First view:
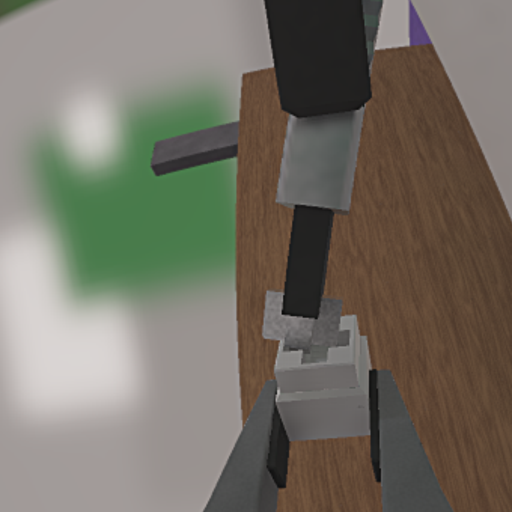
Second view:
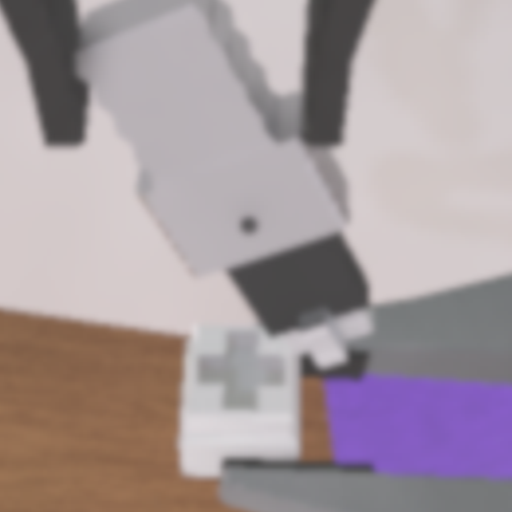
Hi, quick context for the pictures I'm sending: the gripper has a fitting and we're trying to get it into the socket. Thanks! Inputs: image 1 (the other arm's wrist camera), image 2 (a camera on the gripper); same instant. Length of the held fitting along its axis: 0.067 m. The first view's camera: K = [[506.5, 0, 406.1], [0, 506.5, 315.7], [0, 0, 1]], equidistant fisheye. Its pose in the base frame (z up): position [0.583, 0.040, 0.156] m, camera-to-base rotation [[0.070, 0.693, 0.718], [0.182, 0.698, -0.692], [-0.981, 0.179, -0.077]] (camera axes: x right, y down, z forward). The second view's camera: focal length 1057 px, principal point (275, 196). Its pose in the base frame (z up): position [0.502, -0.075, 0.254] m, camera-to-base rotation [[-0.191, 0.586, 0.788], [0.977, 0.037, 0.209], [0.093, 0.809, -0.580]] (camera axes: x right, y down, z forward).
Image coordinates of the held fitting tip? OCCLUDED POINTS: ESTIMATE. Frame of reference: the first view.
(300, 340)
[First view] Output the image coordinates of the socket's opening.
(316, 340)
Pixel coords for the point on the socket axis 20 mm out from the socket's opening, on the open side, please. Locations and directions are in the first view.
(299, 267)
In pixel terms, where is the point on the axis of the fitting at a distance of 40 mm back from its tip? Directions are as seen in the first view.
(327, 134)
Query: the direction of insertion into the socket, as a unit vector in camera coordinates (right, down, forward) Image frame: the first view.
[0.08, 0.80, 0.59]
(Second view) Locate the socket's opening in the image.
(241, 369)
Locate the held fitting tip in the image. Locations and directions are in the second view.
(334, 333)
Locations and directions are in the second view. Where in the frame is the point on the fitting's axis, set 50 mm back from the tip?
(196, 107)
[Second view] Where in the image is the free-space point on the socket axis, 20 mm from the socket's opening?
(241, 311)
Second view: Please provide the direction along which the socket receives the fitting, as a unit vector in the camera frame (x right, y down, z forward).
[-0.02, 0.60, 0.80]
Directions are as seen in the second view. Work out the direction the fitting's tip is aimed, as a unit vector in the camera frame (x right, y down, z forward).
[0.42, 0.72, 0.55]
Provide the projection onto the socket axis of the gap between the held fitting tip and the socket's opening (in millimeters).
12.7 mm
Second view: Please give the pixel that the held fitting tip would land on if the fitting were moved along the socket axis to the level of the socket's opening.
(329, 369)
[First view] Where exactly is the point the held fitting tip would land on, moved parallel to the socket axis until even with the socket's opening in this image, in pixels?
(313, 387)
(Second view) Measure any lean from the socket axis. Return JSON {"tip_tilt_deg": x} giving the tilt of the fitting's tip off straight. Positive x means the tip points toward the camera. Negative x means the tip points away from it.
{"tip_tilt_deg": 13.9}
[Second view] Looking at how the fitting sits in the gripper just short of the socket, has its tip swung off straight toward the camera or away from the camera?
Its tip has swung 13.9° toward the camera.
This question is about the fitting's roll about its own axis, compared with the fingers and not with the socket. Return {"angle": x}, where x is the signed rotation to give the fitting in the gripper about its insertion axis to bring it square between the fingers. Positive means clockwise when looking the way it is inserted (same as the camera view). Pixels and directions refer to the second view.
{"angle": -3.8}
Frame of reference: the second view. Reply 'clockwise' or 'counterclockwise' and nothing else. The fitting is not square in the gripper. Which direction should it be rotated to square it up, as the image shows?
counterclockwise
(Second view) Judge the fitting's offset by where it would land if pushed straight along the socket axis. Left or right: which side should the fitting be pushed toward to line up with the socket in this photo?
left
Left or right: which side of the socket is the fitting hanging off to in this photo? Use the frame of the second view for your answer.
right
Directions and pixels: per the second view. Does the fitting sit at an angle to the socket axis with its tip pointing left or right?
Right
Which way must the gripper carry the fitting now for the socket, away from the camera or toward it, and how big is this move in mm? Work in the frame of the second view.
Toward the camera, 1.3 mm.
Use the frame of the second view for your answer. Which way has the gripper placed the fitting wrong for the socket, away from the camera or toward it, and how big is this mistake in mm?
Away from the camera, 1.3 mm.
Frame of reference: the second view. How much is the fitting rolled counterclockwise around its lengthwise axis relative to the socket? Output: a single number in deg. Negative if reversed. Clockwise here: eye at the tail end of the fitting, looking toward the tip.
+2.2
